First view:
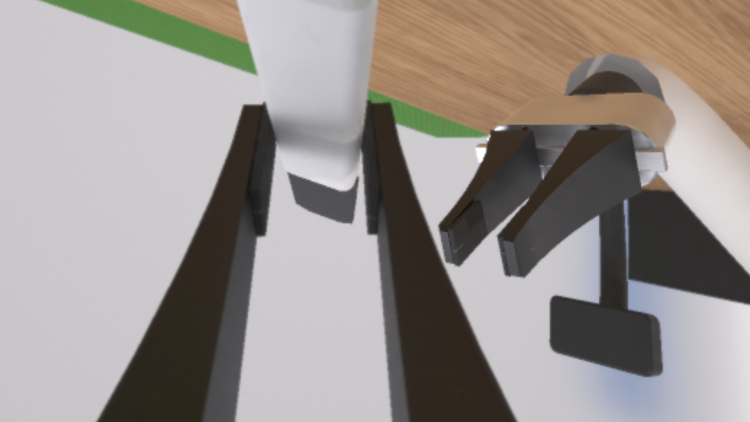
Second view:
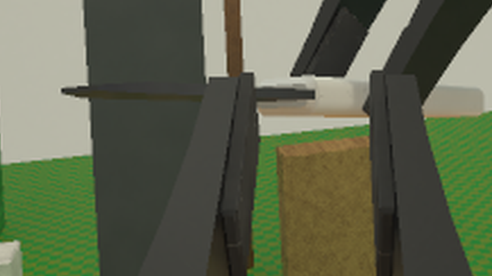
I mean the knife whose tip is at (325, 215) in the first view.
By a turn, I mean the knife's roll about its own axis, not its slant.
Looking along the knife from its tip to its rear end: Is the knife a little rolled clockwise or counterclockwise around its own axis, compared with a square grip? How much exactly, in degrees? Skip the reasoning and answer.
20° counterclockwise
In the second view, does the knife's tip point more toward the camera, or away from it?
toward
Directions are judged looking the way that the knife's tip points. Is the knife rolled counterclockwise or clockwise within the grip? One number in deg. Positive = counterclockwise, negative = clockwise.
-20
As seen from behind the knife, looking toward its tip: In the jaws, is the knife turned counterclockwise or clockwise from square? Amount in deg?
20° clockwise
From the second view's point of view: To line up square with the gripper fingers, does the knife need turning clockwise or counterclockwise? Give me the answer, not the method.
clockwise
